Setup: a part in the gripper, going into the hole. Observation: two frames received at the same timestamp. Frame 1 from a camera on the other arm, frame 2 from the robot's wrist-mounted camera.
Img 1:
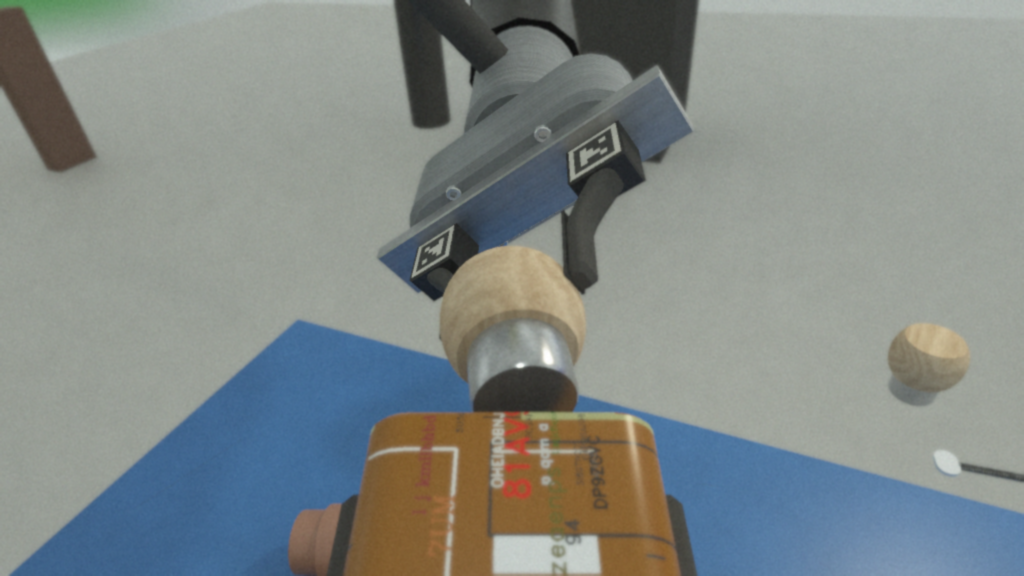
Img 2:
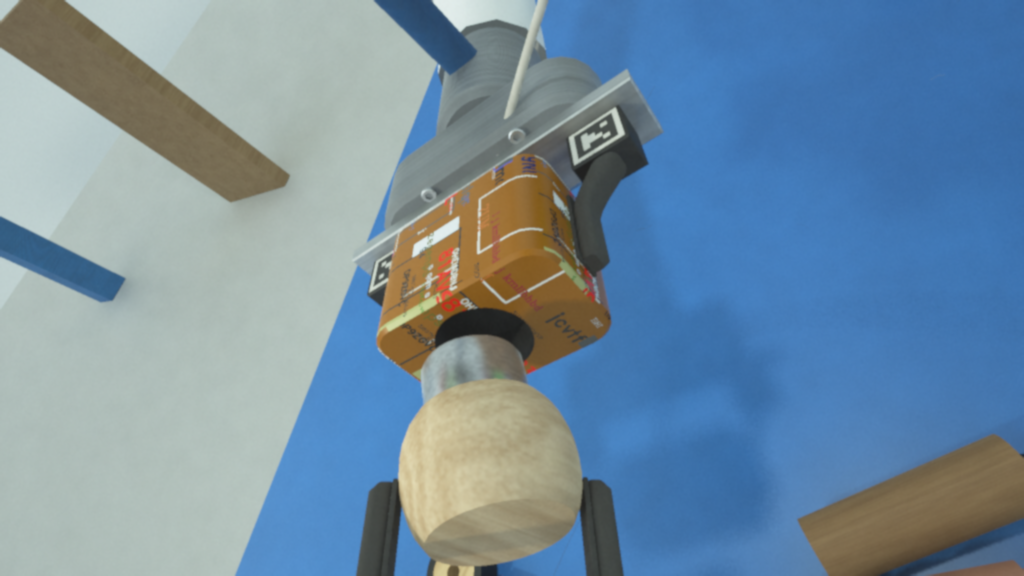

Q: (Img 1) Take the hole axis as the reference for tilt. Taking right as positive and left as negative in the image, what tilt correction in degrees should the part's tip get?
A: -6°

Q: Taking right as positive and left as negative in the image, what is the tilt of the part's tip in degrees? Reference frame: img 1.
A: 6°

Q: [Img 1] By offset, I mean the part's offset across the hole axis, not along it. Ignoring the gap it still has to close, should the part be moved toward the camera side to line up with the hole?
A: No

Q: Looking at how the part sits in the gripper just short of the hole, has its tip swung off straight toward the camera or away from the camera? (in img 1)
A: Its tip has swung 8° toward the camera.
